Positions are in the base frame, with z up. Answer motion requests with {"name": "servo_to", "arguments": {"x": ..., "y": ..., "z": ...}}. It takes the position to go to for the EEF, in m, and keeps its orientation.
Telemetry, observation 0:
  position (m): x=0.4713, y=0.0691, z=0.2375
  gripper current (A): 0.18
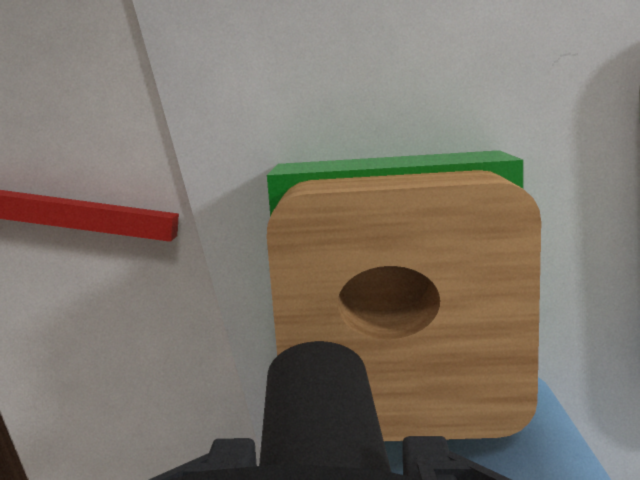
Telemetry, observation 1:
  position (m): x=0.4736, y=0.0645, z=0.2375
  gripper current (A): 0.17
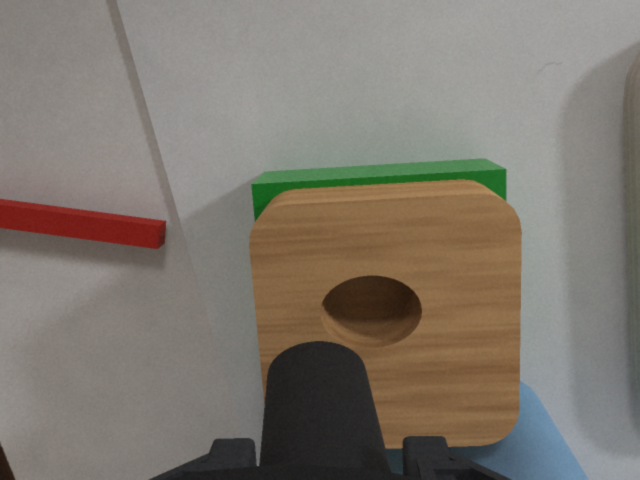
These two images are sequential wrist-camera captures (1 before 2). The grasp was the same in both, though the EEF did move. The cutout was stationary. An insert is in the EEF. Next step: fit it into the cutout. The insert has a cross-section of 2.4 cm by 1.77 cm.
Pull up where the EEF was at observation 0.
x=0.4713, y=0.0691, z=0.2375
